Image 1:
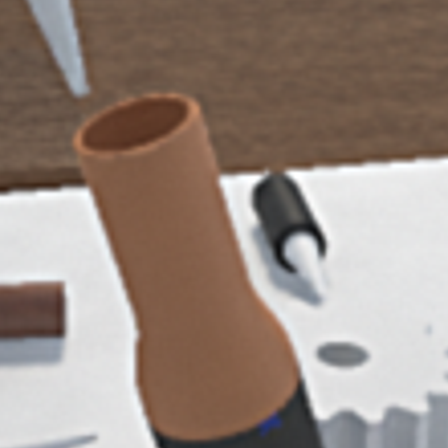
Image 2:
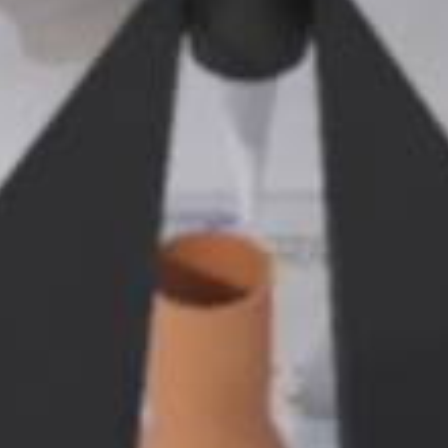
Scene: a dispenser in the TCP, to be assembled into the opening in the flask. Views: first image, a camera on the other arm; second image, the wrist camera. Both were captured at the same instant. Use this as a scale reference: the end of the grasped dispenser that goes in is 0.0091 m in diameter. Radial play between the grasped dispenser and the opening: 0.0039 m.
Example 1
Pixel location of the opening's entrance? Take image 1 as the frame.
x=135, y=124
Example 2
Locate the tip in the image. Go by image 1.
x=81, y=93
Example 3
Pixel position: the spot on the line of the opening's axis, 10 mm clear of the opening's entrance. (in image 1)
x=115, y=63
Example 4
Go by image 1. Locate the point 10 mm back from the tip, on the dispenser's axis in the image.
x=59, y=29
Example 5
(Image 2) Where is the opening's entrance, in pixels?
x=206, y=269
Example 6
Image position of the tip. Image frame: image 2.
x=249, y=215
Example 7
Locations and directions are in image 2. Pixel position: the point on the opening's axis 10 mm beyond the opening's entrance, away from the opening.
x=205, y=215
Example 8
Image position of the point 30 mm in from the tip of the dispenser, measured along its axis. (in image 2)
x=248, y=49
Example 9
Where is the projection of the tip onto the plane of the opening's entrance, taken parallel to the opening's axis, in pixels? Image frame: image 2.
x=249, y=259
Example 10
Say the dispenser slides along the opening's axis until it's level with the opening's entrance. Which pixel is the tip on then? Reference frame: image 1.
x=98, y=143
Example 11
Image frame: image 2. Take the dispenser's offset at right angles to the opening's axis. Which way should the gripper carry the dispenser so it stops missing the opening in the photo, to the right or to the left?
It should carry it to the left.
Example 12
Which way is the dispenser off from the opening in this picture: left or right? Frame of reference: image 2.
right
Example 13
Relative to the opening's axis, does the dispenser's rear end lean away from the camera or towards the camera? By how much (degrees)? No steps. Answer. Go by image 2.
towards, 6 degrees
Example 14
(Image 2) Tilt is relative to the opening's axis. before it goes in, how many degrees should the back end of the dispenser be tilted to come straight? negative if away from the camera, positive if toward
-6°
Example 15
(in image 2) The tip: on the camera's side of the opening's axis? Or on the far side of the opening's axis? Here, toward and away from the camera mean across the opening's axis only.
far side
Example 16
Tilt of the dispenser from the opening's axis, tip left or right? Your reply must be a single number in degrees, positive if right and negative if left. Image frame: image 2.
0
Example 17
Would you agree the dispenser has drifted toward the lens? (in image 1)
Yes
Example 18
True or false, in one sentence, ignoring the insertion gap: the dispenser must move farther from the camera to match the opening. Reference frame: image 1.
True, it must move farther from the camera.
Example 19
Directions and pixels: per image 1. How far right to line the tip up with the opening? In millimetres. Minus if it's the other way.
6.0
